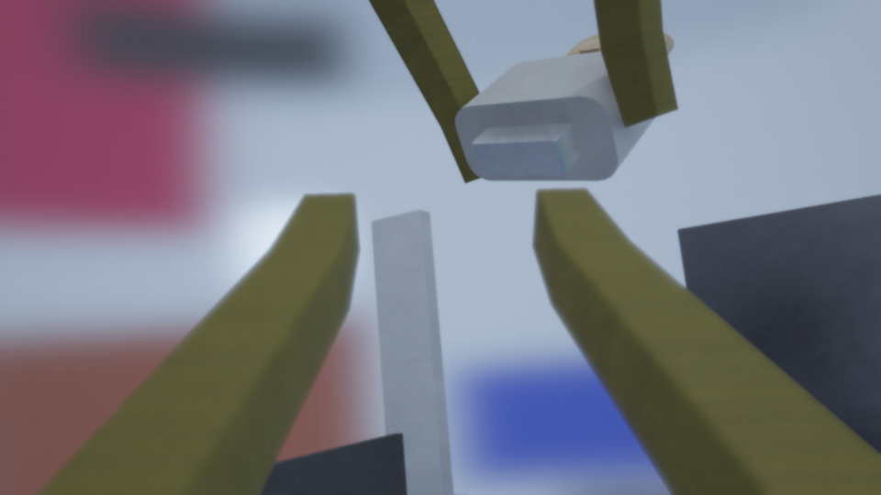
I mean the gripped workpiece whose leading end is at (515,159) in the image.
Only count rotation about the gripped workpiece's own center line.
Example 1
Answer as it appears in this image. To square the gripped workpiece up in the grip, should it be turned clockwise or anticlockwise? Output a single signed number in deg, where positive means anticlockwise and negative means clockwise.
16
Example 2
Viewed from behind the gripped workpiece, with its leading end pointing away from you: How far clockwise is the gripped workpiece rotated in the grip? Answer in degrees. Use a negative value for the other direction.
-16
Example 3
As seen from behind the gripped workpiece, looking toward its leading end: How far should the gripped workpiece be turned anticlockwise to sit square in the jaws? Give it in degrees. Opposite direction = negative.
-16
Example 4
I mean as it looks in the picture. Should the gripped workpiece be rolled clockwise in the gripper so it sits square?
No
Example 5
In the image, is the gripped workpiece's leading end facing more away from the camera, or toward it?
Toward
